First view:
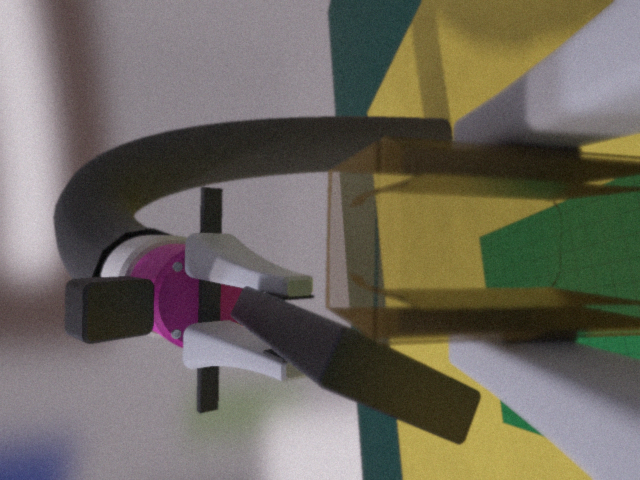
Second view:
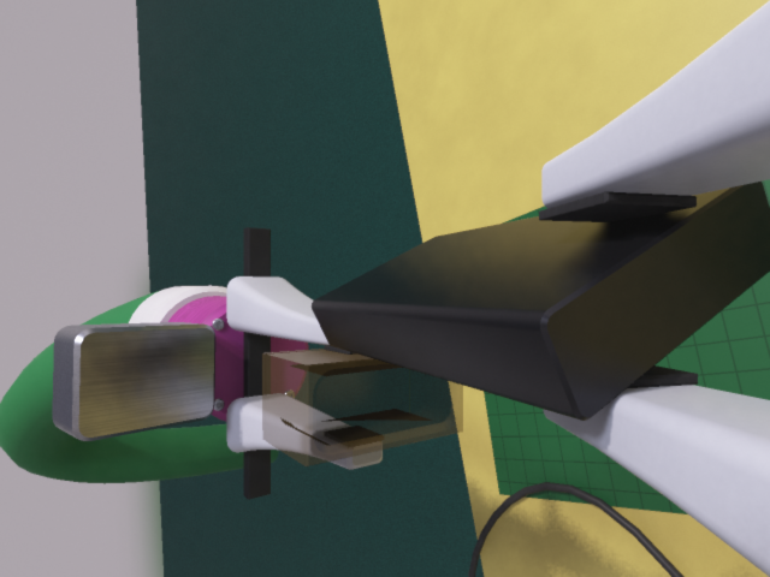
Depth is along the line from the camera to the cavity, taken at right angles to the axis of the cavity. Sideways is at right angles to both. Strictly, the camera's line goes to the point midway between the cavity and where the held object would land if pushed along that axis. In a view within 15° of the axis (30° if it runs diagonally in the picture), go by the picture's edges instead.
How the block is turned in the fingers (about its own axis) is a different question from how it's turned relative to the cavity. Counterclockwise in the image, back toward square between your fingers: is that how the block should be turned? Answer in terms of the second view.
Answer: No
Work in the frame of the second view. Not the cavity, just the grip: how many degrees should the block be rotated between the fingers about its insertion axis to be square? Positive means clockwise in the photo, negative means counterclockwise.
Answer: 26°
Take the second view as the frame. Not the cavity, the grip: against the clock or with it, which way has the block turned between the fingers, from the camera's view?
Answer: against
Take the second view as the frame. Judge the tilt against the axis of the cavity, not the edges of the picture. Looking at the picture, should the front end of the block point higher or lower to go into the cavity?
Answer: lower
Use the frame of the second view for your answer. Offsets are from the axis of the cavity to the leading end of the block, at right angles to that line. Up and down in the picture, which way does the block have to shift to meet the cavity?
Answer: Down
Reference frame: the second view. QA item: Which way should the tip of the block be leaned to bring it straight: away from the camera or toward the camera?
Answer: The tip should be leaned 11° toward the camera.
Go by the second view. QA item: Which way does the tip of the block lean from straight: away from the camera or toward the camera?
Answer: The tip leans 11° away from the camera.
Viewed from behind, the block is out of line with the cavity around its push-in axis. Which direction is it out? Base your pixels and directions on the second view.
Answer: Counterclockwise
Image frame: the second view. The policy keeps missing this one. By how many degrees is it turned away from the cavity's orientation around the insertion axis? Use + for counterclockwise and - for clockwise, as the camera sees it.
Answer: 26°
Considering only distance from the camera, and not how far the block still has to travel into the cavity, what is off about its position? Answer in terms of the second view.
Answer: It is too close to the camera
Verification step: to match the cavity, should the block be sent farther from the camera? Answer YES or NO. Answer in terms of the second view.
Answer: YES
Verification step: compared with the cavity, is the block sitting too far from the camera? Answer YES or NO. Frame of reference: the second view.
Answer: NO
